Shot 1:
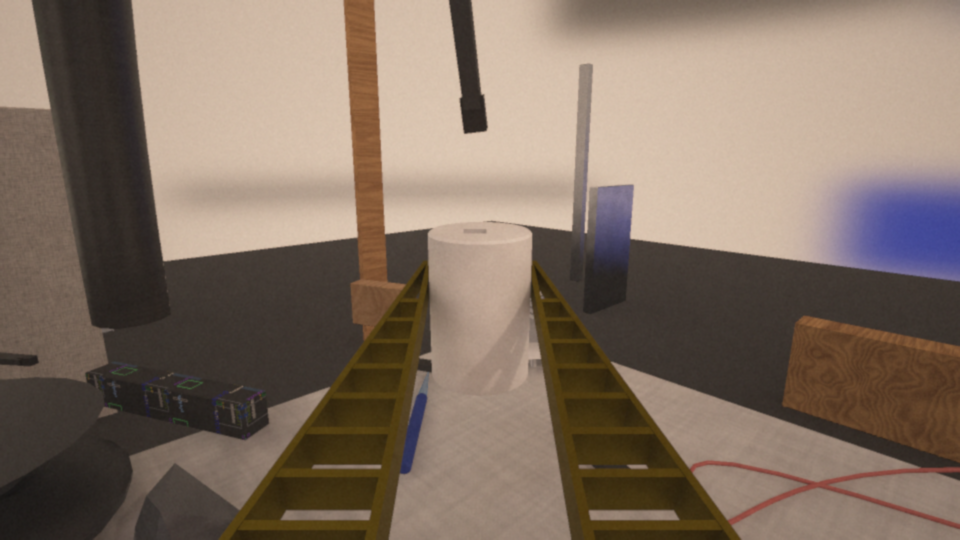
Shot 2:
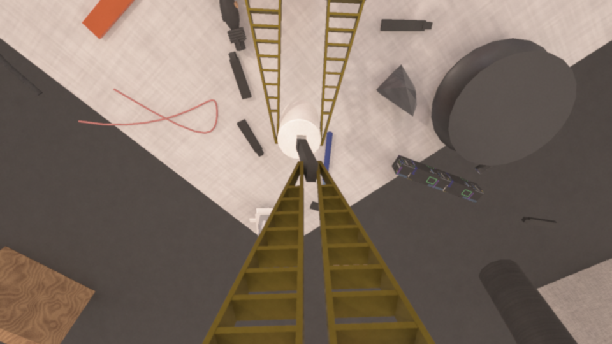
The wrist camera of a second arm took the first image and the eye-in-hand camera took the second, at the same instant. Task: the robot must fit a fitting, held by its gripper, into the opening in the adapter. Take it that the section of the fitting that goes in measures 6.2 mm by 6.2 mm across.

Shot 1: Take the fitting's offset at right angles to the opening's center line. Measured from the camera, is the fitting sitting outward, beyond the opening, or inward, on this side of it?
Inward
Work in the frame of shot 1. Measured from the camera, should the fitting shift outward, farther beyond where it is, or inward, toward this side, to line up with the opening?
Outward
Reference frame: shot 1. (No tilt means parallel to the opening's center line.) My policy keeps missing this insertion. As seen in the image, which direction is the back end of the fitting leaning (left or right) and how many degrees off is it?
Left, 7 degrees
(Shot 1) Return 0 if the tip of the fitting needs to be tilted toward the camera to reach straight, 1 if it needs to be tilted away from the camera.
0
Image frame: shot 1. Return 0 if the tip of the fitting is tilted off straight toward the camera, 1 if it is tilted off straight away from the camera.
1
